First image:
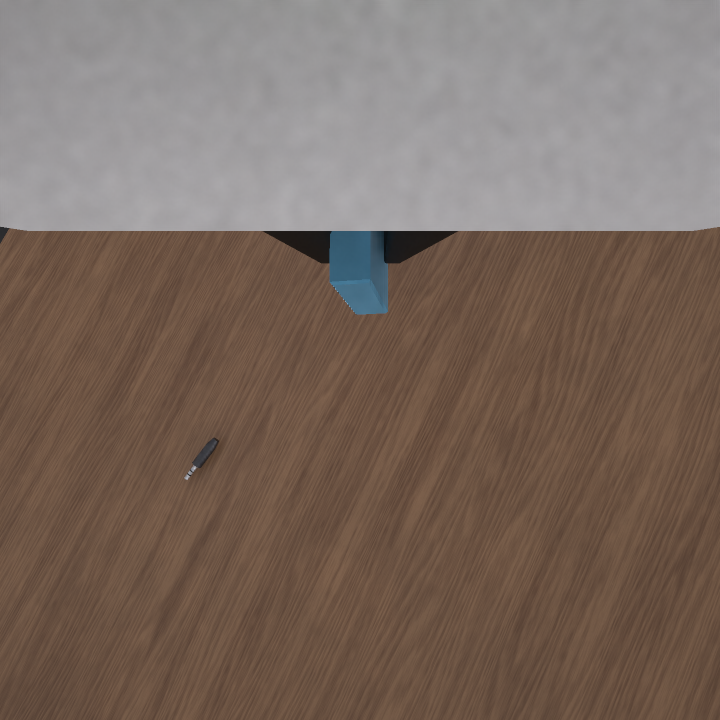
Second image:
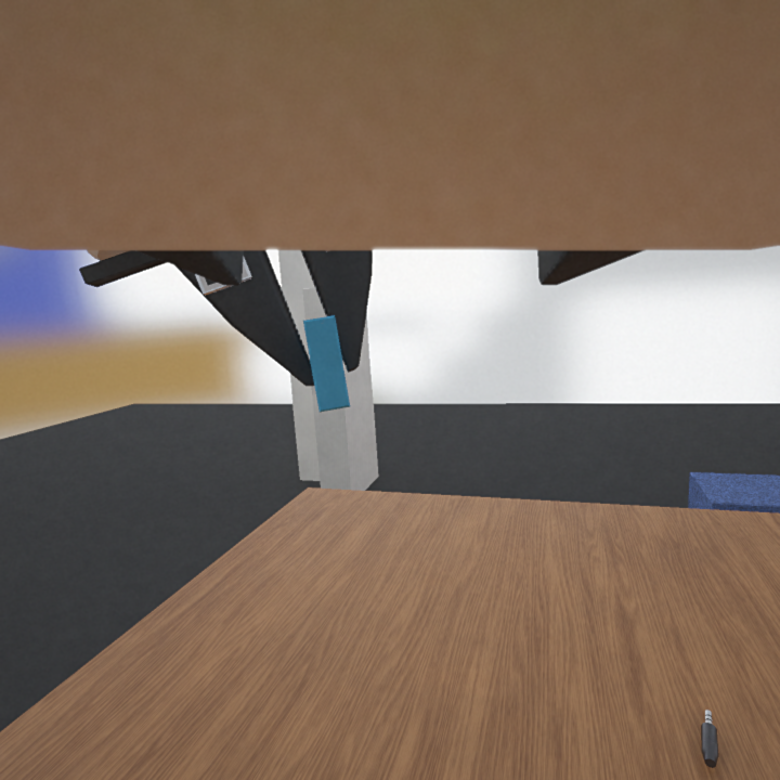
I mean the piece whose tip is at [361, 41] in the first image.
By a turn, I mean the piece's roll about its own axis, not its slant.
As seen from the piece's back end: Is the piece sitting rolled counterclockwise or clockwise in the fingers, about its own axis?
counterclockwise

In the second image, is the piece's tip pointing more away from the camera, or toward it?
toward

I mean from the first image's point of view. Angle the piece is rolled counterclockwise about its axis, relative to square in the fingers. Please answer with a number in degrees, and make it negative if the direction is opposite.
11

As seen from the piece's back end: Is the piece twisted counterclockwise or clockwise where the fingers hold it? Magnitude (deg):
counterclockwise, 11°

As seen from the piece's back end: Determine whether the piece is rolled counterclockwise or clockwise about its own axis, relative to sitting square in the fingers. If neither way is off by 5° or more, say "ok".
counterclockwise
